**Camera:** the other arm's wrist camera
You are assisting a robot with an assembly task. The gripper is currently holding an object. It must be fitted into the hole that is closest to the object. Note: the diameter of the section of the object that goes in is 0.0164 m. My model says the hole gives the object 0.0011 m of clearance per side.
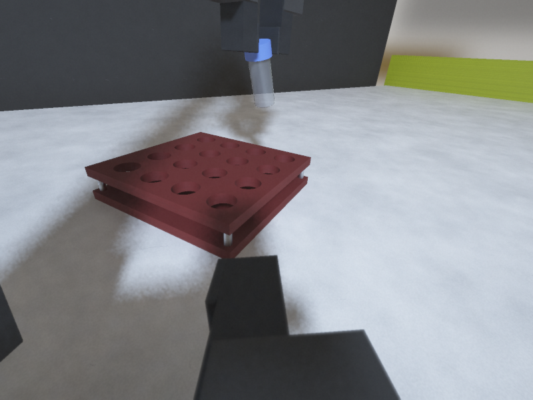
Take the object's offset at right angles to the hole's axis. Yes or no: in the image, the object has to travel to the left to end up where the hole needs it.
Yes

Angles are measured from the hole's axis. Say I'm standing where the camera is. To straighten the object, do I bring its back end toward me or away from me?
Away

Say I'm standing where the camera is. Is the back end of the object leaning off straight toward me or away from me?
Toward

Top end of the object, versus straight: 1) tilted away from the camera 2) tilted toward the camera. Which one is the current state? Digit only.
2

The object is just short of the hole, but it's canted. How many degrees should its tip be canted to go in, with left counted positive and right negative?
+10.4°

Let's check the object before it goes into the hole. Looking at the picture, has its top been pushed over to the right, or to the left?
Left

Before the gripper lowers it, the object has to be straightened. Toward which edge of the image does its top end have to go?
Right
